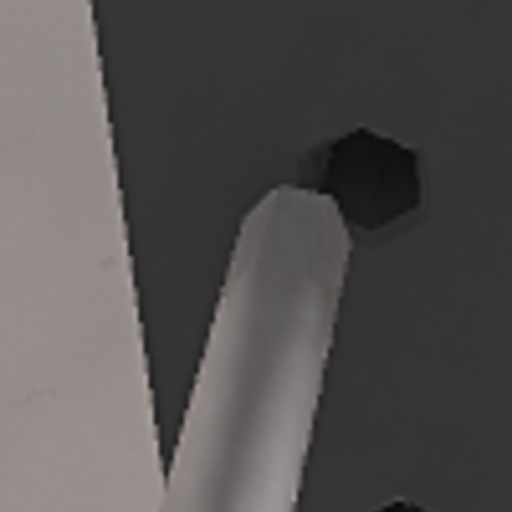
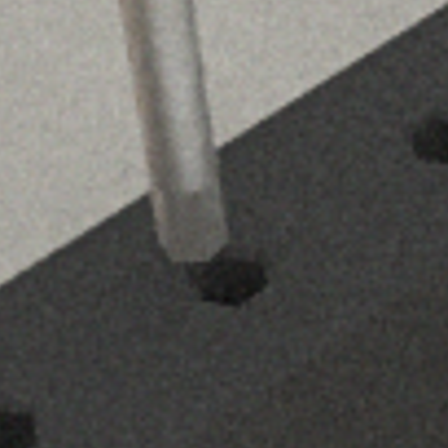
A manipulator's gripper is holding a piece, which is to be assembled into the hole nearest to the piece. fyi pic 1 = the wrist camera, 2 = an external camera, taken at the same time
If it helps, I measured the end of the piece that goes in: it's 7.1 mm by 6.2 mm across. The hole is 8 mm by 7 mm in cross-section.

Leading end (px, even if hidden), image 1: (298, 226)
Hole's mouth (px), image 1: (365, 186)
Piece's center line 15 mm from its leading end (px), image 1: (263, 366)
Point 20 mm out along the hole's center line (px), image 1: (325, 372)
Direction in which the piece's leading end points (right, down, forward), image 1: [0.11, -0.41, 0.91]
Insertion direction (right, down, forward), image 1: [0.11, -0.41, 0.91]
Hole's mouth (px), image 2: (231, 276)
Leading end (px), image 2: (193, 243)
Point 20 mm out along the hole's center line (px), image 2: (210, 128)
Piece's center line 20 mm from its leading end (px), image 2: (170, 94)
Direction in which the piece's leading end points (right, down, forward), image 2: [-0.02, 0.70, 0.72]
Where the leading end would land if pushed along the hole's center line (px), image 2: (196, 263)
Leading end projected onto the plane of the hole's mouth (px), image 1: (304, 203)
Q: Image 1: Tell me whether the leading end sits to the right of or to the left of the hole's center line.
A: Left
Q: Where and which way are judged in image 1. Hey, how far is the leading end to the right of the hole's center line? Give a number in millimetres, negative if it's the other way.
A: -3.7
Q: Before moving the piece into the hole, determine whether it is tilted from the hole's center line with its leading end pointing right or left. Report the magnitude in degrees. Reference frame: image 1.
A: 0°
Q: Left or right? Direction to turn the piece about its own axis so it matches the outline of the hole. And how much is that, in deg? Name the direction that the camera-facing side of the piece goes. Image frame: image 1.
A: Right, 14°
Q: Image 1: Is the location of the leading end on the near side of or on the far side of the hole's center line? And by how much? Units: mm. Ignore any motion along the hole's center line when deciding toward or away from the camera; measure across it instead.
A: Far side, 2.3 mm
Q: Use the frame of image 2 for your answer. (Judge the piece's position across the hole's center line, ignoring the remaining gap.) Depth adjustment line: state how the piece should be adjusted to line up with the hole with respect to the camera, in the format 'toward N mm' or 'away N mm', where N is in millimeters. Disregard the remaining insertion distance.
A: toward 2.7 mm
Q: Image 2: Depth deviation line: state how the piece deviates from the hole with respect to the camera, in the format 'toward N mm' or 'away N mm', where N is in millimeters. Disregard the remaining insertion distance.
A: away 2.7 mm
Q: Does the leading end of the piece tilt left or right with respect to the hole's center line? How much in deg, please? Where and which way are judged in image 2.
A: 0°
